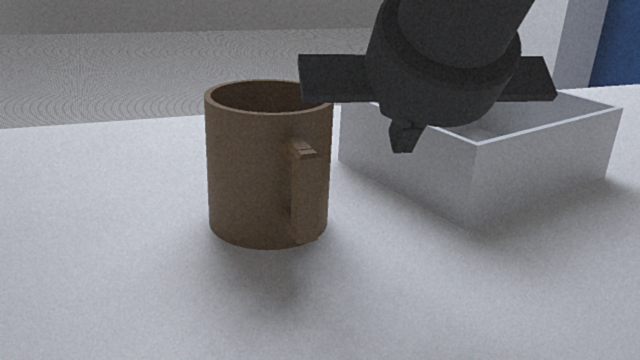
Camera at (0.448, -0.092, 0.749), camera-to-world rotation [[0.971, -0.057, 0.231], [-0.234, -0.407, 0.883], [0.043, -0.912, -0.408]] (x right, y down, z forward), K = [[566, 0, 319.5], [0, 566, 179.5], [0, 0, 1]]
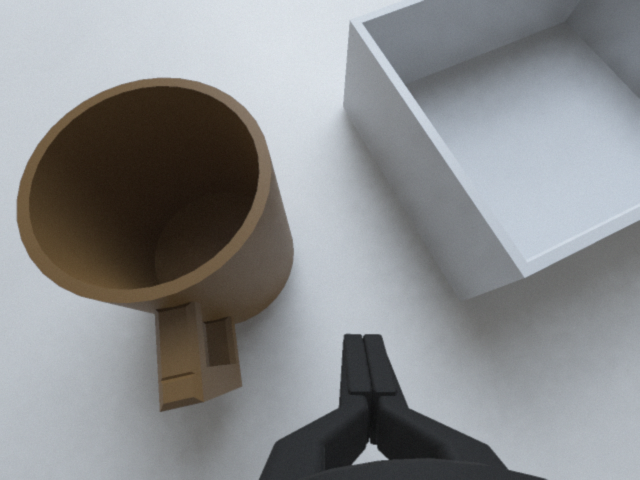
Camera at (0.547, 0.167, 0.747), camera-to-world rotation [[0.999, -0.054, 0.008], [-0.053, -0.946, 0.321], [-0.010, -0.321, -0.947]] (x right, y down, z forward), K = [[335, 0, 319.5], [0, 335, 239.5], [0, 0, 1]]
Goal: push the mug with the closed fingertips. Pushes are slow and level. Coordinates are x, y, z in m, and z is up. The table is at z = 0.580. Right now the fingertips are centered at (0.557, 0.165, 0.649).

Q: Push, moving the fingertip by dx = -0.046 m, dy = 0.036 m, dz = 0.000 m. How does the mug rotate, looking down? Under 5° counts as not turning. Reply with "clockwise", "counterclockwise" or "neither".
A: neither
